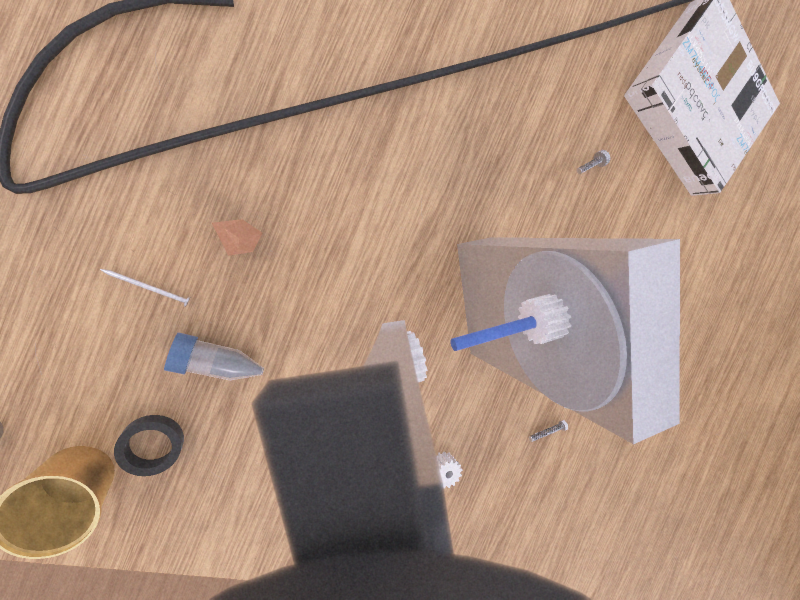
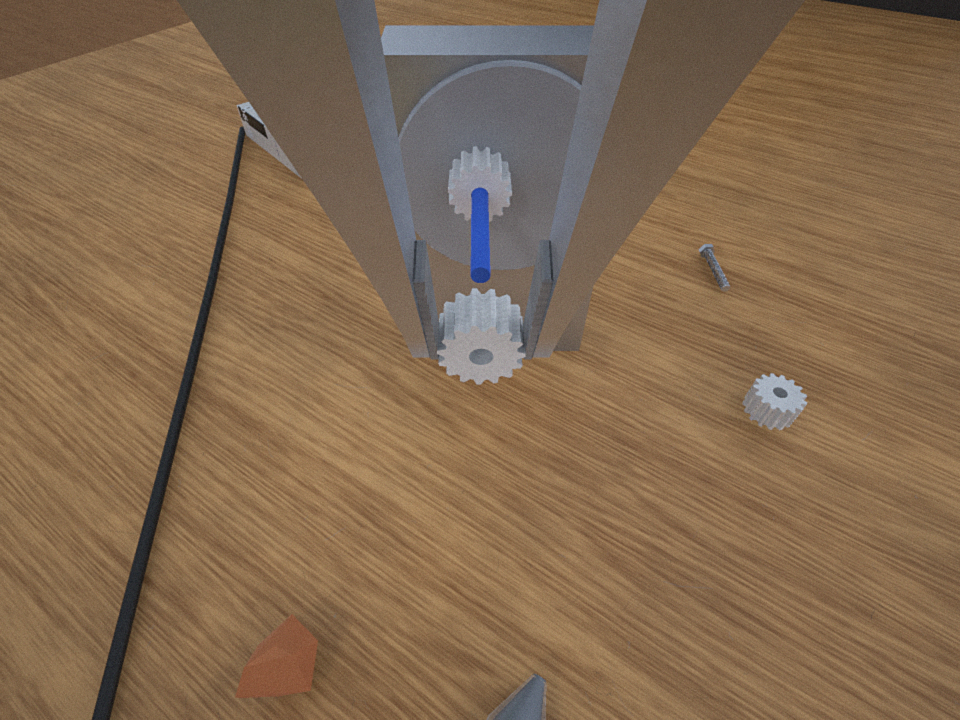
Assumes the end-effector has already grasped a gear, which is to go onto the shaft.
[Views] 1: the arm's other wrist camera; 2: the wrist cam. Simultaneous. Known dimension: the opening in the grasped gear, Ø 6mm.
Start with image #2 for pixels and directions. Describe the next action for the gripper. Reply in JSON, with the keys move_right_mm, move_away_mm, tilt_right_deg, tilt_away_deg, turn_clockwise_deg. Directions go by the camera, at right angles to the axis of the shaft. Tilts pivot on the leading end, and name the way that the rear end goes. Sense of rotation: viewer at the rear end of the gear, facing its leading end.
{"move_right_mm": 0.0, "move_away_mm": 0.0, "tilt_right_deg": 0, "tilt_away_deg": 0, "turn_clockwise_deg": 0}
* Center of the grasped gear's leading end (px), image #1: [416, 355]
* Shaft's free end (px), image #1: [453, 344]
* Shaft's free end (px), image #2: [480, 275]
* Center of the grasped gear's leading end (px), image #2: [480, 319]
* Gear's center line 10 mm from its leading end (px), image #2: [481, 347]
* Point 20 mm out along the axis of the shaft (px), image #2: [480, 324]
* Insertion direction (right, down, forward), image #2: [0.00, -0.75, 0.66]
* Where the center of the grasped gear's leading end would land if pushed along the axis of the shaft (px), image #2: [480, 275]
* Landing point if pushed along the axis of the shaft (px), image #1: [453, 344]
